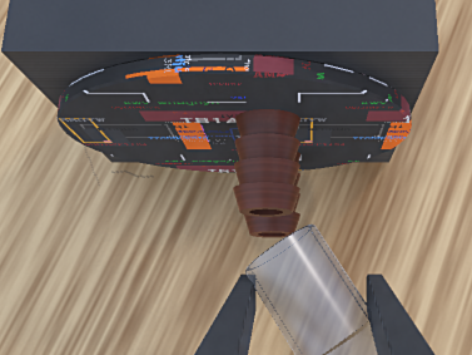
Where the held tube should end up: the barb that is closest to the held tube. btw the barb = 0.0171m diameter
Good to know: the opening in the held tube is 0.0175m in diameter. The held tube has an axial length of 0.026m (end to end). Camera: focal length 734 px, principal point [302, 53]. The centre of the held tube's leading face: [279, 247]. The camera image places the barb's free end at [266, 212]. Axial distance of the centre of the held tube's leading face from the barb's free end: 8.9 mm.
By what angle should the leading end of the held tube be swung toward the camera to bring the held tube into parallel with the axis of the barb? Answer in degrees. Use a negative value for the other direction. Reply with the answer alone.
+2.0
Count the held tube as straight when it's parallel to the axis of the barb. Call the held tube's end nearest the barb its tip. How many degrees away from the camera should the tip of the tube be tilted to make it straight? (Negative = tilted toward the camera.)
-2.0°
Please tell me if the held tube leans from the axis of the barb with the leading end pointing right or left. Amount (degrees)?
Left, 33.3°
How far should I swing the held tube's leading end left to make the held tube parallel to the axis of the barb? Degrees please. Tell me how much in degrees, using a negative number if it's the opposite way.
-33.3
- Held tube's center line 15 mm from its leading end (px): [314, 301]
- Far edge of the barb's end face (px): [266, 216]
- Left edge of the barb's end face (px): [239, 212]
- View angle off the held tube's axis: 82.4°
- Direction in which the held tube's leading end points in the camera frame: [-0.55, -0.77, 0.32]
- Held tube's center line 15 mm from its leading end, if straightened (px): [279, 312]
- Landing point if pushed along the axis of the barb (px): [280, 210]
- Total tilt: 33.4°
